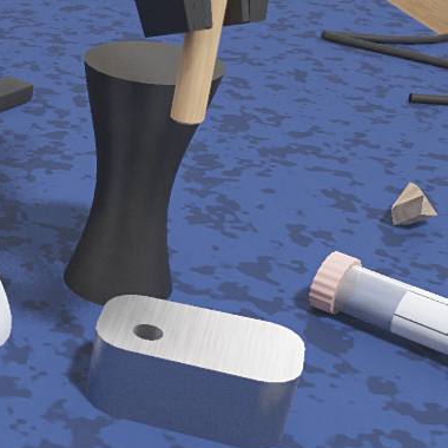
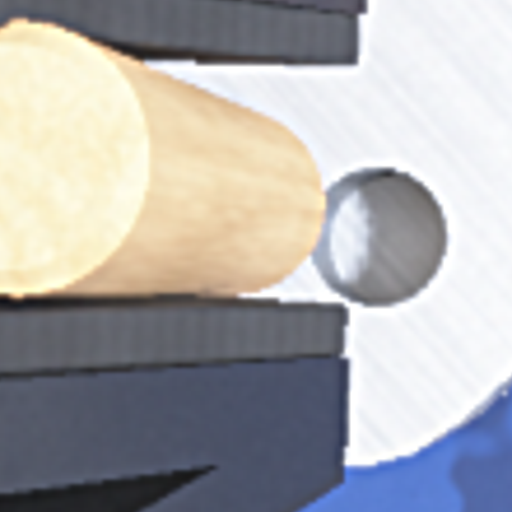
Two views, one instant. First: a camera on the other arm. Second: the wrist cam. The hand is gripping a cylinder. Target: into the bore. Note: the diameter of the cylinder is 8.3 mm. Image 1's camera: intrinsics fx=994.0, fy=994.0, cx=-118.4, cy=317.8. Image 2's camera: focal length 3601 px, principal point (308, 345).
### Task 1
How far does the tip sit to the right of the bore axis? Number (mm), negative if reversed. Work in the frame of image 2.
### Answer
-0.6

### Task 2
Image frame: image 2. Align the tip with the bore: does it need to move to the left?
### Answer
No

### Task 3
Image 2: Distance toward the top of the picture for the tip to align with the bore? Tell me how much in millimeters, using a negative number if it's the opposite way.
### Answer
0.0

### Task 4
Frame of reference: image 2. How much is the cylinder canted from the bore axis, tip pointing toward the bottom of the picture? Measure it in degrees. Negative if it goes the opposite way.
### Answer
0

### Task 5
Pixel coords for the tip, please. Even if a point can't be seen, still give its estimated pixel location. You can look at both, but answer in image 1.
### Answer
(186, 119)

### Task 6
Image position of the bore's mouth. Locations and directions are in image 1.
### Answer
(148, 332)

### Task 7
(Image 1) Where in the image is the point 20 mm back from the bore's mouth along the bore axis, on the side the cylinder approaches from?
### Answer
(159, 271)

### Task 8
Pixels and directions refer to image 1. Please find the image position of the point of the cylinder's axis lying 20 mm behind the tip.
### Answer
(201, 41)

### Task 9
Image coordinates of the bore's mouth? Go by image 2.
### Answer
(377, 236)

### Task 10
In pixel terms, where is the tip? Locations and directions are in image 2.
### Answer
(233, 202)

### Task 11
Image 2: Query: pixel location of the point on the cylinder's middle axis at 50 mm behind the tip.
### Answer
(10, 157)

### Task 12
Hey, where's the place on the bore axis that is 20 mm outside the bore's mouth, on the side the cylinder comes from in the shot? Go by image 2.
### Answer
(345, 228)

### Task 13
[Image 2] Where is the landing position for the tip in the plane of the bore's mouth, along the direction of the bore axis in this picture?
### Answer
(368, 236)

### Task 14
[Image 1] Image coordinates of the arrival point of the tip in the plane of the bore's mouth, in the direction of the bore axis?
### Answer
(146, 331)
